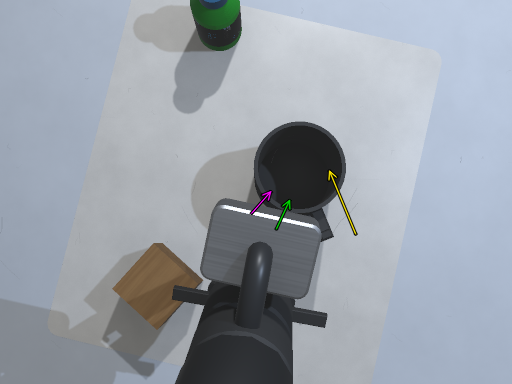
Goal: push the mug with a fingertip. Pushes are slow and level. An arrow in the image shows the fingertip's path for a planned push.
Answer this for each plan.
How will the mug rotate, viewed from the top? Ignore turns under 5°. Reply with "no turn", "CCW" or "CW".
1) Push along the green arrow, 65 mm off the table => no turn
